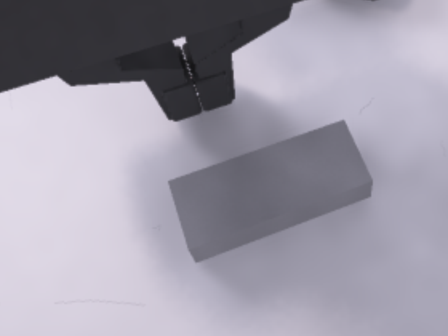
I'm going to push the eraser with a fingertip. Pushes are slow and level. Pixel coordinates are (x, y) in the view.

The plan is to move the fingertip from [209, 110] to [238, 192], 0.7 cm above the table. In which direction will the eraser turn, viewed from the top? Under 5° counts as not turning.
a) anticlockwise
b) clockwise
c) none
a
